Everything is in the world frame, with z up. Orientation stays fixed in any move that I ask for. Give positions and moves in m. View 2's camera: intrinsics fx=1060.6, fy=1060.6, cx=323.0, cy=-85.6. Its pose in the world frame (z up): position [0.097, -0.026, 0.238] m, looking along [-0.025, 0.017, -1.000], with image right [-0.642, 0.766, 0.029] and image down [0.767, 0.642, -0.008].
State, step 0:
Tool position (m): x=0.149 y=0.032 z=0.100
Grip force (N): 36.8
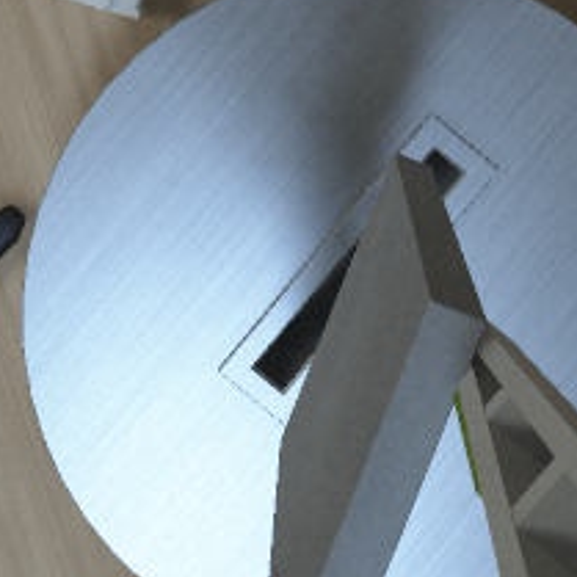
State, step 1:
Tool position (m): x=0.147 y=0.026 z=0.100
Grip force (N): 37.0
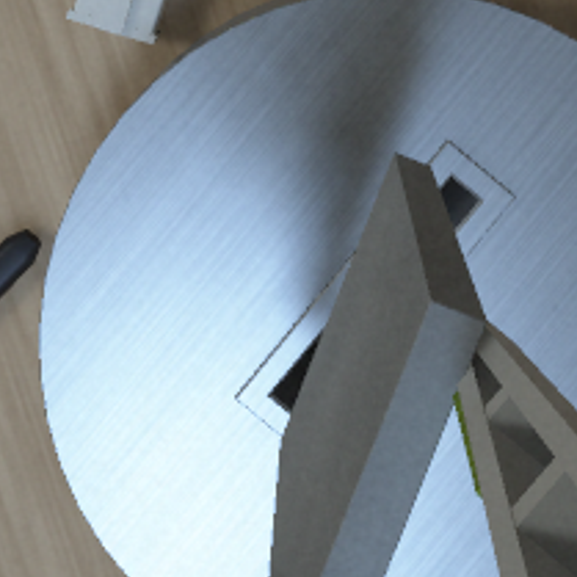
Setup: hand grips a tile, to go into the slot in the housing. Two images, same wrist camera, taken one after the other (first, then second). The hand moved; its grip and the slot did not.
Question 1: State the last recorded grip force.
37.0 N
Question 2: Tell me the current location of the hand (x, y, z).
x=0.147 y=0.026 z=0.100
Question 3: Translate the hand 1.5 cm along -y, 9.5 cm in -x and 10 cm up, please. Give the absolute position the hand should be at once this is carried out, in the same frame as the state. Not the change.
x=0.052 y=0.011 z=0.200
